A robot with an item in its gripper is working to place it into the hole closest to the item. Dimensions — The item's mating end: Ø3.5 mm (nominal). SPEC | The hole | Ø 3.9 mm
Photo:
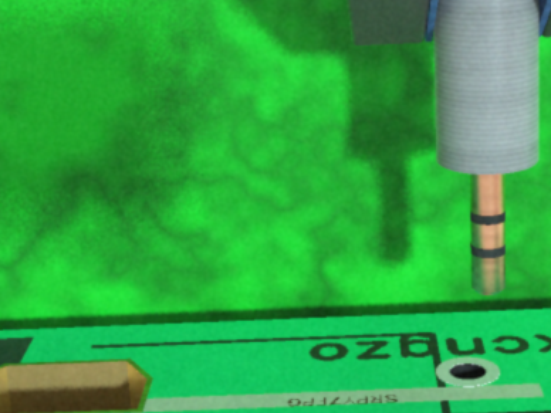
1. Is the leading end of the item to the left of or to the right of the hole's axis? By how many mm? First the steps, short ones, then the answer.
Tip at [488, 290], hole at [467, 371]
Gap along the axis ≈ 9.7 mm
Pushed straight in, it lands at [489, 377]
Its miss has a component of 21.4 px to the right
Scale that way ≈ 9.66 px/mm
Offset = 21.4 / 9.66 = 2.2 mm
=> 2.2 mm right

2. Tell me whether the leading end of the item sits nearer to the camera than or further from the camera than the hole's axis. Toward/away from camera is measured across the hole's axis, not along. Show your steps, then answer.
Tip at [488, 290], hole at [467, 371]
Gap along the axis ≈ 9.7 mm
Pushed straight in, it lands at [489, 377]
Its miss has a component of 5.2 px nearer to the camera
Scale that way ≈ 4.4 px/mm
Offset = 5.2 / 4.4 = 1.2 mm
=> Nearer

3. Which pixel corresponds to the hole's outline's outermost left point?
[449, 371]

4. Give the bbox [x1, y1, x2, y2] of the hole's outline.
[449, 363, 486, 380]

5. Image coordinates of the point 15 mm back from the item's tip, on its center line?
[487, 149]

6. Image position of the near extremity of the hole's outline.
[467, 380]

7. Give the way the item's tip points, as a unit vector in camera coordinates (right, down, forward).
[0.04, 0.96, 0.27]
